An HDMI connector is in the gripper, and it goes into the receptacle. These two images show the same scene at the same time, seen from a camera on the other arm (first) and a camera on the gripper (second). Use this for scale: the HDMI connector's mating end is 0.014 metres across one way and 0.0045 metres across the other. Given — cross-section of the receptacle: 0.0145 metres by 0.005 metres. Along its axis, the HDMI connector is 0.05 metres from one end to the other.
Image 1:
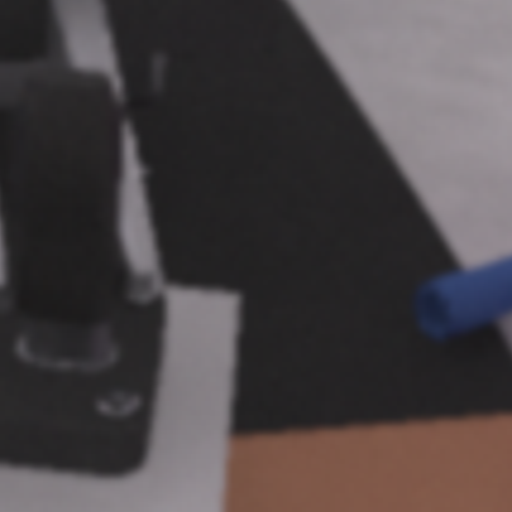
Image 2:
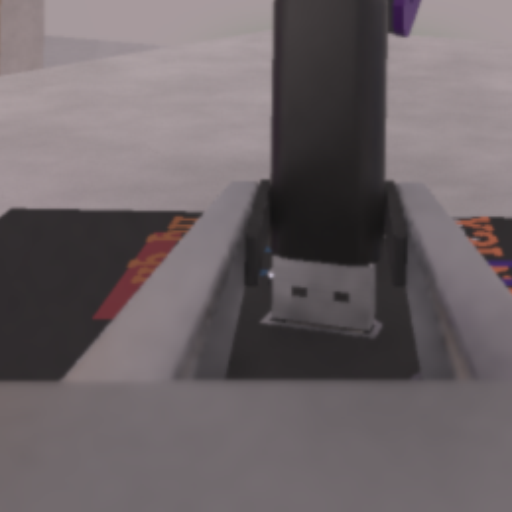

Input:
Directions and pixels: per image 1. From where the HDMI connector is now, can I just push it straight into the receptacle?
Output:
Yes. It's lined up and straight, so push it straight in.
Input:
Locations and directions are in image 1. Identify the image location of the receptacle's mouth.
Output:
(66, 353)
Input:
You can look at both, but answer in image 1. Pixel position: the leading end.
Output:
(66, 352)
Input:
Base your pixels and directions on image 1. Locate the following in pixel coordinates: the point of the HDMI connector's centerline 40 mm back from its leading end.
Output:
(68, 138)
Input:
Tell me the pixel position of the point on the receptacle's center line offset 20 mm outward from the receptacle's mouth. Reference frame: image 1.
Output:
(67, 253)
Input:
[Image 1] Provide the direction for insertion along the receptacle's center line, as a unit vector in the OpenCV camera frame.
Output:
[-0.07, 0.72, 0.69]
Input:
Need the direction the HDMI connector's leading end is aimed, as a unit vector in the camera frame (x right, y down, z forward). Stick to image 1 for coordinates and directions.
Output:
[-0.07, 0.72, 0.69]
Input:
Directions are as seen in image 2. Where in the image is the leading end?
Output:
(325, 319)
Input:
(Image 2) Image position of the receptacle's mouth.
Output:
(324, 320)
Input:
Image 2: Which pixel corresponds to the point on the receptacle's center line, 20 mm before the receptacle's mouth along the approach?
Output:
(326, 176)
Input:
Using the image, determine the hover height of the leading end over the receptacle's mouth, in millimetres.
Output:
0 mm
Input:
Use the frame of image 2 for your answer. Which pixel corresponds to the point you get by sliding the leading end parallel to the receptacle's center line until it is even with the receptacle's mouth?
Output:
(325, 320)
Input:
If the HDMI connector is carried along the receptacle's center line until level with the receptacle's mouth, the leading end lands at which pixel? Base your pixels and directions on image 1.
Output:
(66, 353)
